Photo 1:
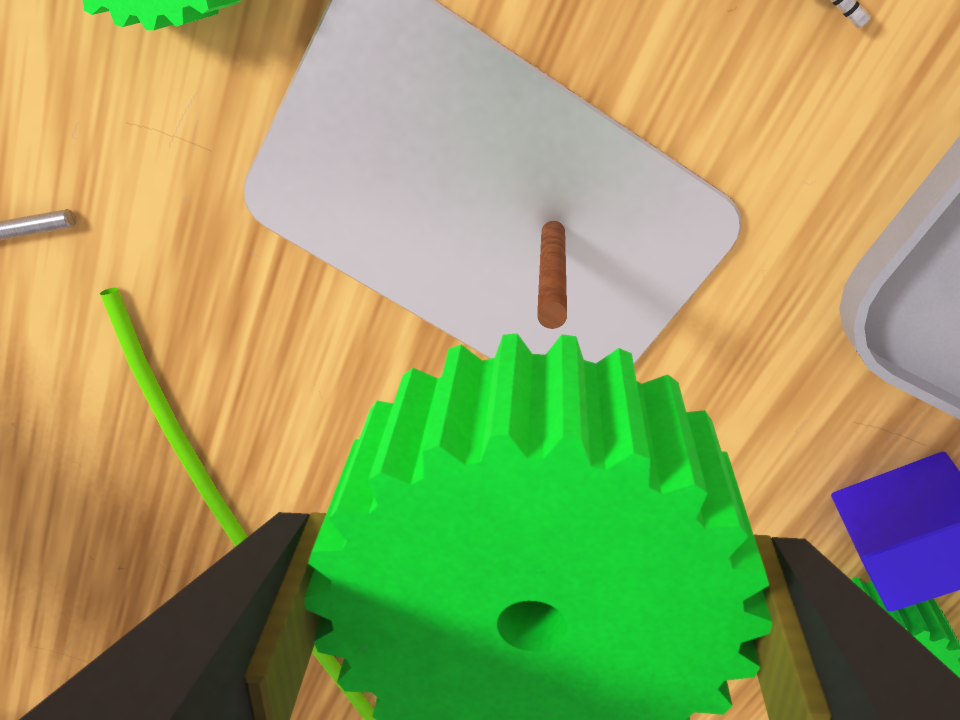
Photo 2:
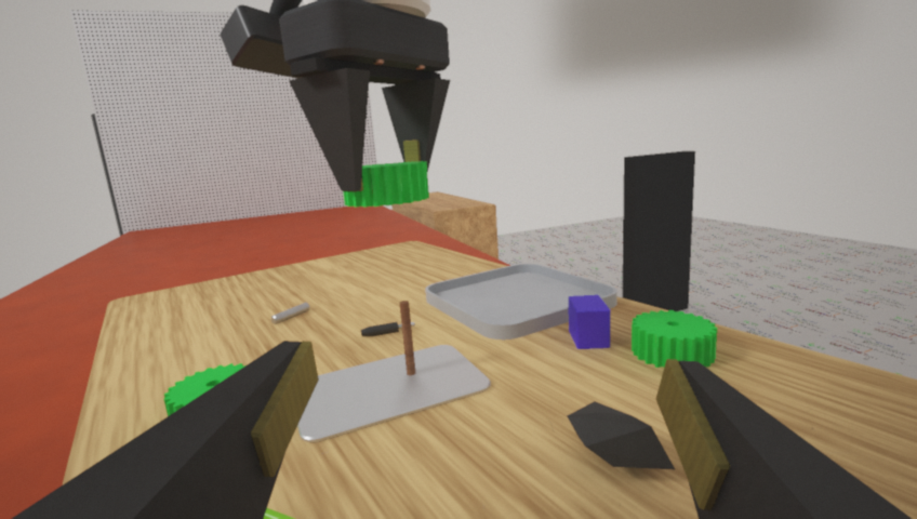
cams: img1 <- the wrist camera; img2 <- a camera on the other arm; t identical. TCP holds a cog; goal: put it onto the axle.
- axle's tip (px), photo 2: [404, 302]
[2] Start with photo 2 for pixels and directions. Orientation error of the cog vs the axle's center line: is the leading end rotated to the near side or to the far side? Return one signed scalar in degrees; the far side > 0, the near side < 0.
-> 0.0
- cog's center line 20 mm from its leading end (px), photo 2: [383, 166]
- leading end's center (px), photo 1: [536, 503]
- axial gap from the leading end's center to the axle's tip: 64 mm
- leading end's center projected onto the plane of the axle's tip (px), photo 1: [543, 300]
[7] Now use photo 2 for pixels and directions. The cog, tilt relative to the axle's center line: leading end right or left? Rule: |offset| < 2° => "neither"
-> neither
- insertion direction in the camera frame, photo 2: [0.07, 0.97, 0.23]
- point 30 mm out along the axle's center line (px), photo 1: [551, 392]
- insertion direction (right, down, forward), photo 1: [0.09, -0.48, 0.87]
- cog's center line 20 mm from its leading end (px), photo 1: [532, 620]
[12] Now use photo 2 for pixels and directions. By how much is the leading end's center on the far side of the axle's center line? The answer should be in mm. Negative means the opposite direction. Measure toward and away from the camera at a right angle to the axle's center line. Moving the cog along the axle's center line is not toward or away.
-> 1
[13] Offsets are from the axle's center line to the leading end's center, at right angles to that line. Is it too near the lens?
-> No
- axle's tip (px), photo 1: [552, 315]
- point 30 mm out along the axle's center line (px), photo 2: [399, 255]
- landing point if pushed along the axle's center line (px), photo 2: [398, 302]
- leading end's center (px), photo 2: [387, 200]
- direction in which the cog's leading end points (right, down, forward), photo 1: [0.09, -0.48, 0.87]
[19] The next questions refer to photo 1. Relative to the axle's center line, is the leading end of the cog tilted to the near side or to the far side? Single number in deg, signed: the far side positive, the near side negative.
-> -0.1
